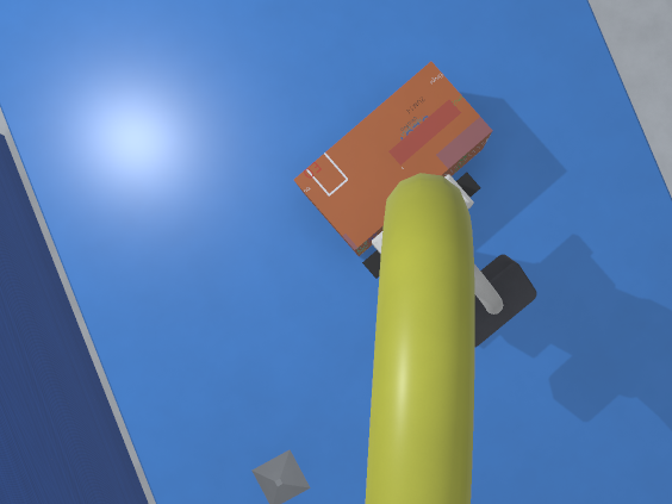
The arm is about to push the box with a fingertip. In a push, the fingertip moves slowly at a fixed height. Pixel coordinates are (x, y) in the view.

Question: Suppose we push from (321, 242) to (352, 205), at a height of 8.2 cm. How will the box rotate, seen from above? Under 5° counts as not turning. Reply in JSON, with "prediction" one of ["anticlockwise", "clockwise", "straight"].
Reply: {"prediction": "straight"}
